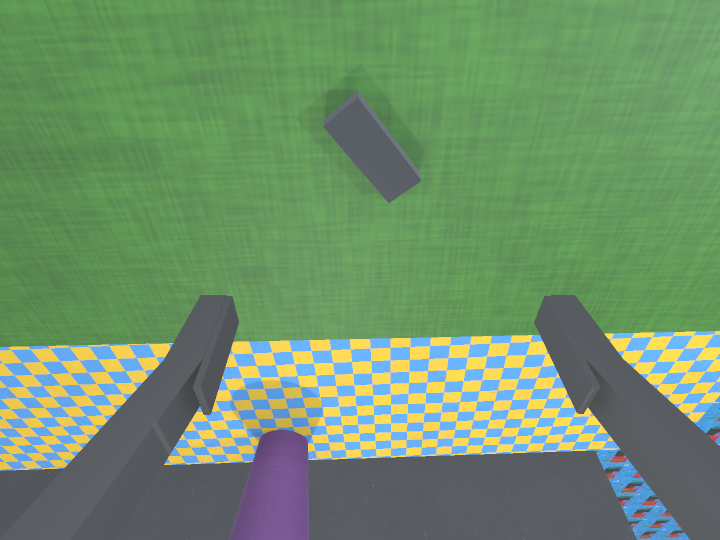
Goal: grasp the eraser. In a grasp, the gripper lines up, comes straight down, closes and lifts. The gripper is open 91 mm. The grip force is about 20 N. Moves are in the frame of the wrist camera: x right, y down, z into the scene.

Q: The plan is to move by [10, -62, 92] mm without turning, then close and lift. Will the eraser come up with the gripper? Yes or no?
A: Yes
